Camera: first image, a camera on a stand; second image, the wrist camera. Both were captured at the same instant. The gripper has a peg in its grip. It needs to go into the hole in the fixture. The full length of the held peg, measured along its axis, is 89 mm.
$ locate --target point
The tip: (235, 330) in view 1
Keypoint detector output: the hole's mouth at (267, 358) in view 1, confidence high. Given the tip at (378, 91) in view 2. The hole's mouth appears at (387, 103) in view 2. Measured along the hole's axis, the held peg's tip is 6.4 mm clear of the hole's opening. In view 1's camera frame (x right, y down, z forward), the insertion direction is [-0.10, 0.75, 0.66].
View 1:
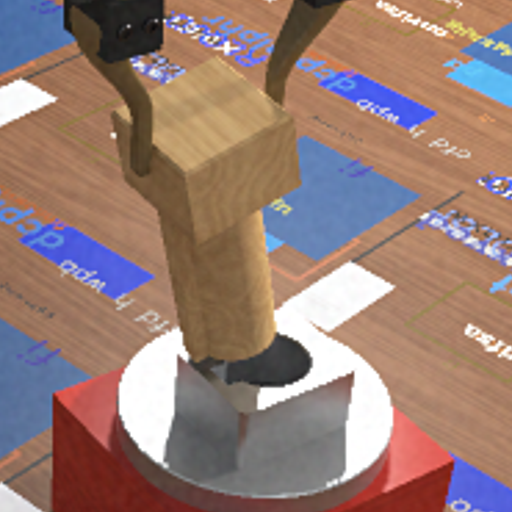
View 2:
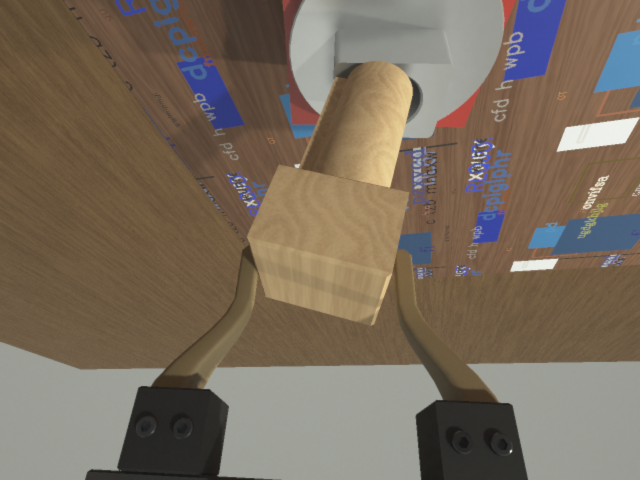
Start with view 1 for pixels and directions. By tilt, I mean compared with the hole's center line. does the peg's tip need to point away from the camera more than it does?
no
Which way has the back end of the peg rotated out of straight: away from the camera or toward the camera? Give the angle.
Toward the camera, 10°
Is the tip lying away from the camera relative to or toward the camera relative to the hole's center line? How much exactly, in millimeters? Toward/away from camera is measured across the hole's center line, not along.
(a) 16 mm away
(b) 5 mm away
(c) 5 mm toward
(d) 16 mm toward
b
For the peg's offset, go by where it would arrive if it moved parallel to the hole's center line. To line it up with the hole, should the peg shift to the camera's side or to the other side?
the camera's side
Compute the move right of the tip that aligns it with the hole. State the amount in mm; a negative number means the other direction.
11
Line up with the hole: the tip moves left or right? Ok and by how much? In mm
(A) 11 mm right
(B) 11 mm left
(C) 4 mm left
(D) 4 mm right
A
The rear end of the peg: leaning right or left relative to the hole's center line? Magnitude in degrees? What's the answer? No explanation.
left, 10°
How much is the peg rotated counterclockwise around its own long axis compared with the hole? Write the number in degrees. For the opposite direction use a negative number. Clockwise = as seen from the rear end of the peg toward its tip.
0
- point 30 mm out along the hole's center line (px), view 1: (276, 283)
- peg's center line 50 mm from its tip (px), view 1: (217, 215)
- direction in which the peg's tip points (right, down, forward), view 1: [0.08, 0.64, 0.77]
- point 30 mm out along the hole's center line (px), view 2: (391, 154)
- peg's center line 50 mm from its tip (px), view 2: (348, 185)
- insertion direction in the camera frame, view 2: [0.05, -0.85, 0.53]
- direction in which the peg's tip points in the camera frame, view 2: [0.28, -0.82, 0.49]
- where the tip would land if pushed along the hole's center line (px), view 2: (377, 81)
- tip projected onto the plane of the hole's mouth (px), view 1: (233, 345)
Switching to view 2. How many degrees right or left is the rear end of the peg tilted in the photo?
14° left.
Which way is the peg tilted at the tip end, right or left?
Right
